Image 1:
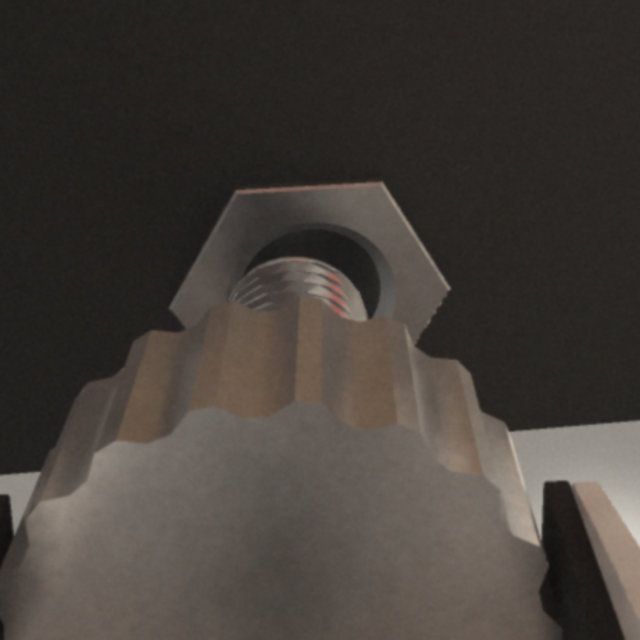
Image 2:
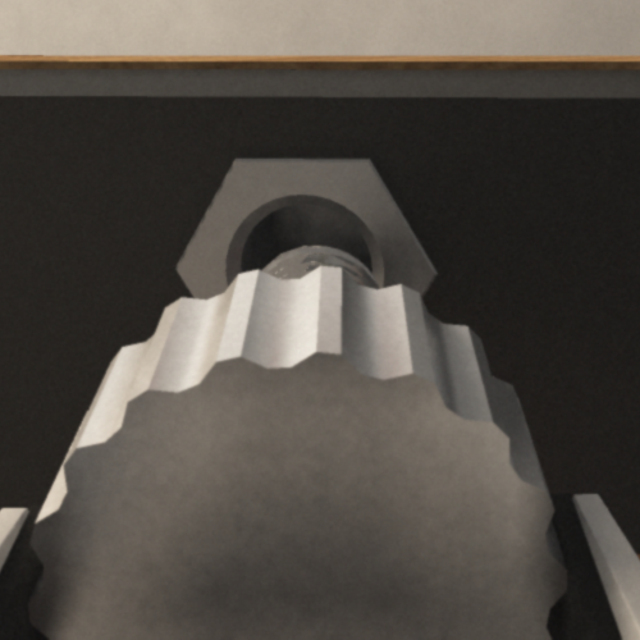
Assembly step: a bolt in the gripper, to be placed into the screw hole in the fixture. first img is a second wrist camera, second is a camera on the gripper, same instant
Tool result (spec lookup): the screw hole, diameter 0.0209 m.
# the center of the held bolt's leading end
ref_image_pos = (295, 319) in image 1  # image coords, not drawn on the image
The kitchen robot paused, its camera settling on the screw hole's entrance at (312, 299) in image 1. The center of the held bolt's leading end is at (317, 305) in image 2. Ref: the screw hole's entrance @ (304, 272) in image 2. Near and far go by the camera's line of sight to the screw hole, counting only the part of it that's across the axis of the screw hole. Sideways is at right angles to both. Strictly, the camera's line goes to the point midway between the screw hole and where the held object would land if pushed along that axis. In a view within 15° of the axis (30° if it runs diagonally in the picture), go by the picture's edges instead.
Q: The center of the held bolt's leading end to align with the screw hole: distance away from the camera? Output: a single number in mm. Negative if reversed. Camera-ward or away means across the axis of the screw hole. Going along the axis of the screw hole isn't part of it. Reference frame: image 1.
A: 3
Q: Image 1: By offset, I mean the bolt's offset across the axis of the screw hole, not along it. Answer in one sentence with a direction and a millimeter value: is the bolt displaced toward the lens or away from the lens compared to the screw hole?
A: It is displaced 3 mm toward the lens.
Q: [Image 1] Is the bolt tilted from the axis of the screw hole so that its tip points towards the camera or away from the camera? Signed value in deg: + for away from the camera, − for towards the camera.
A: 5
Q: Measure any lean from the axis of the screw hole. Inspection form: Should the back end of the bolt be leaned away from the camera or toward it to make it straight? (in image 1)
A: The back end should be leaned 5° away from the camera.
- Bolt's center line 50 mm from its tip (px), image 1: (282, 556)
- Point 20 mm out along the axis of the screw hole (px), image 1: (326, 376)
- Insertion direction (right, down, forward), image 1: [-0.13, -0.34, 0.93]
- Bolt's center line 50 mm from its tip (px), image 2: (304, 509)
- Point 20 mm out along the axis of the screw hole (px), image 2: (283, 317)
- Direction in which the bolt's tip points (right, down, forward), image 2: [-0.03, -0.27, 0.96]
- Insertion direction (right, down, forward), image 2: [0.08, -0.19, 0.98]
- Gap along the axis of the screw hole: 9 mm
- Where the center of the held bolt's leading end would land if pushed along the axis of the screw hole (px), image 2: (324, 286)
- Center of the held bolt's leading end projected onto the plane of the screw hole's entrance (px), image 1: (290, 288)
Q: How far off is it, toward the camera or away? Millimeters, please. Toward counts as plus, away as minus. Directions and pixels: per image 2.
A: -1 mm
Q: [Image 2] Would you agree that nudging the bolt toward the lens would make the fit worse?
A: No
